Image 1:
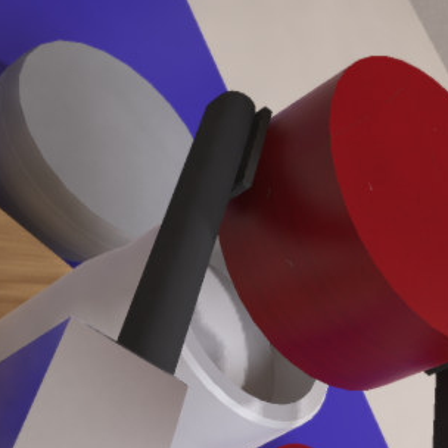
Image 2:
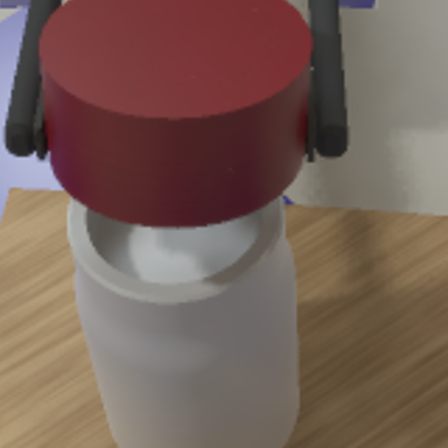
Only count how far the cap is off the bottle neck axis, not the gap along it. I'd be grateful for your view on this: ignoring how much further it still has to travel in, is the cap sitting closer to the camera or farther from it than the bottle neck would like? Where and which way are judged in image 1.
closer
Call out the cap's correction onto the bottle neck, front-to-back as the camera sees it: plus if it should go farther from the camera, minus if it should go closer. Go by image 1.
+1.3 mm
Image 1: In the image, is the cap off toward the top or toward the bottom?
Top
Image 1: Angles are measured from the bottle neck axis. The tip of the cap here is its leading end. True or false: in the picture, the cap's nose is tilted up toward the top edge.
True
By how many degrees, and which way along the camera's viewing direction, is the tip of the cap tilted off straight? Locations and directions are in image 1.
12° away from the camera
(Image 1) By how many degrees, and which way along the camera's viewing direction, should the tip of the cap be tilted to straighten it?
12° toward the camera
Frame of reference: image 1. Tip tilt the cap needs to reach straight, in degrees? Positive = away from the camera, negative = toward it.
-12°
